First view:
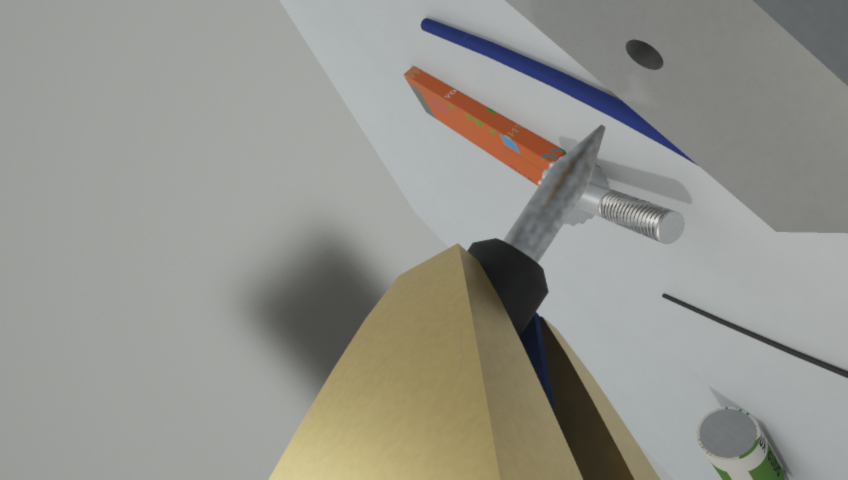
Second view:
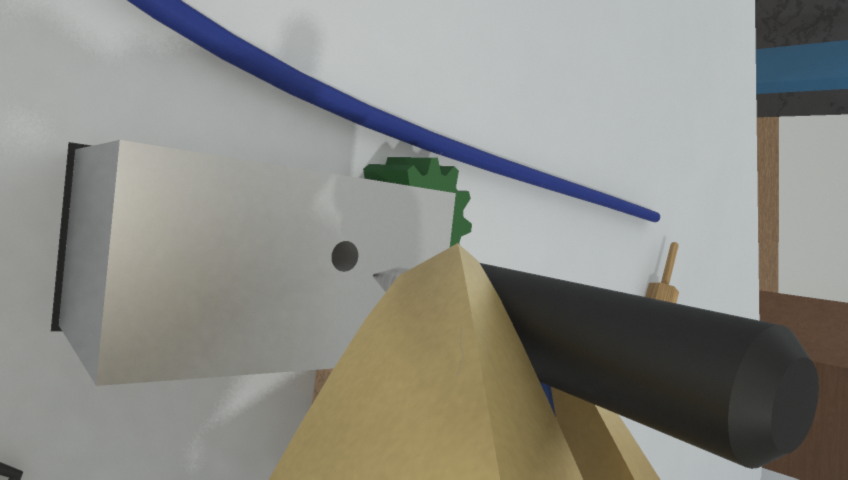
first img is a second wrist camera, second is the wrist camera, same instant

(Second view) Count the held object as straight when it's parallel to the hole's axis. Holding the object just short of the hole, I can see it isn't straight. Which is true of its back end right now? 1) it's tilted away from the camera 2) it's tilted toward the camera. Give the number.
2

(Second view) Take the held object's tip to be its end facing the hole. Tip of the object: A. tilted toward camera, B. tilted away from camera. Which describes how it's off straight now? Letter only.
B

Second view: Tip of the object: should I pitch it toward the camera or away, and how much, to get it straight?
Toward, 4°

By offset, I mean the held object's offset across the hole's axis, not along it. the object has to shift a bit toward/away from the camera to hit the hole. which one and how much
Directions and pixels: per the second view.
away, 0.7 mm

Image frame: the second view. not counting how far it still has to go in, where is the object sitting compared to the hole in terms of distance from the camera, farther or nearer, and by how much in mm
nearer, 0.7 mm

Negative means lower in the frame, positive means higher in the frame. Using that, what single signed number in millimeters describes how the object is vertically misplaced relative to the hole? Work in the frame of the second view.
-2.1 mm

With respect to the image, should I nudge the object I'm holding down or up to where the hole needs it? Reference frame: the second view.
up
